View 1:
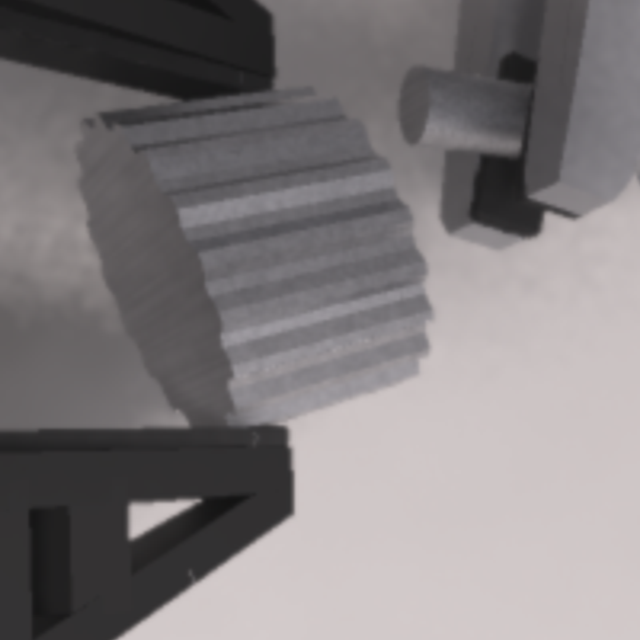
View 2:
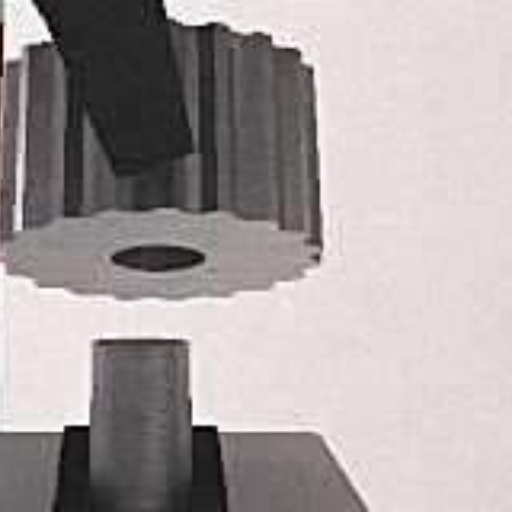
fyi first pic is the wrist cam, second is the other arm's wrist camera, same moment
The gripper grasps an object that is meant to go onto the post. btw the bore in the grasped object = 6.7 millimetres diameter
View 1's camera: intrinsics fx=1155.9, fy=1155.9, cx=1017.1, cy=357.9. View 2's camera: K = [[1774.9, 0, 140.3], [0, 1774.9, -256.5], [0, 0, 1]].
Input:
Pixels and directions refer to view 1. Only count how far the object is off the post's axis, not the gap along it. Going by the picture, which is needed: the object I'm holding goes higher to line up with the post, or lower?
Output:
higher
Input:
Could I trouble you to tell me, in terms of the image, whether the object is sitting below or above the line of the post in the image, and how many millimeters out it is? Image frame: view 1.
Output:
Below, 11.0 mm
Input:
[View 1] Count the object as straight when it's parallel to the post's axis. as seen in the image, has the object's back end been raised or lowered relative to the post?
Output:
it's been lowered.
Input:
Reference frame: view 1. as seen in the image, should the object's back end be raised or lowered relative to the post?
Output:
it should be raised.
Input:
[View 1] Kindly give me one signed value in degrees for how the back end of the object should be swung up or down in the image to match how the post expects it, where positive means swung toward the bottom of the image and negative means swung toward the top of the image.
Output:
-17°
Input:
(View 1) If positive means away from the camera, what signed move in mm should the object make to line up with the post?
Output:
+1.8 mm
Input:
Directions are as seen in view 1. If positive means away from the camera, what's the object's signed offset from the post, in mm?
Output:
-1.8 mm
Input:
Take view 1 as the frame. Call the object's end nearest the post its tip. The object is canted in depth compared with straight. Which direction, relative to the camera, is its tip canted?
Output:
Away from the camera
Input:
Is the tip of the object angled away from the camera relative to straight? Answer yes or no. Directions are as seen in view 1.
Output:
yes
